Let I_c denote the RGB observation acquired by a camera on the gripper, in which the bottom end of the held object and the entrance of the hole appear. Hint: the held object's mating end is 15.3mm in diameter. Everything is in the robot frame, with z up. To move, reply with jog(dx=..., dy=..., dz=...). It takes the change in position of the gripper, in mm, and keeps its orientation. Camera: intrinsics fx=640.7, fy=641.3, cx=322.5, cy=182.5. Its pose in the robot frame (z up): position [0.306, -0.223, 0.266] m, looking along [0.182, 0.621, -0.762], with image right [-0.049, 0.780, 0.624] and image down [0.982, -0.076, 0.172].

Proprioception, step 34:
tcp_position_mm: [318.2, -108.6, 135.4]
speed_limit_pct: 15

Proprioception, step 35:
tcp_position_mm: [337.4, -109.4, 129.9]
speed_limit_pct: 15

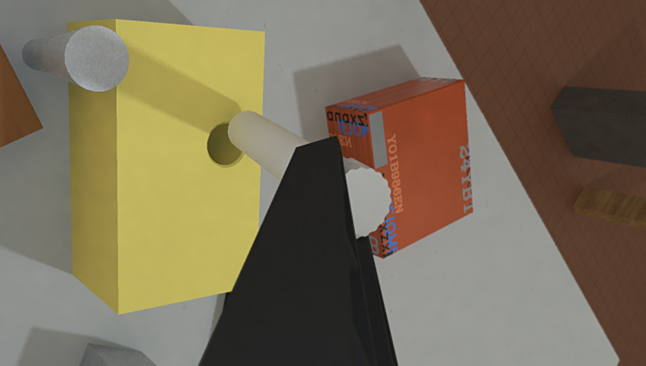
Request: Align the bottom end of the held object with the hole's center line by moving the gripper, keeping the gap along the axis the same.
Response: jog(dx=6.2, dy=-5.5, dz=0.0)
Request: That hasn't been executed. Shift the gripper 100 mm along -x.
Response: jog(dx=-100.0, dy=0.0, dz=0.0)
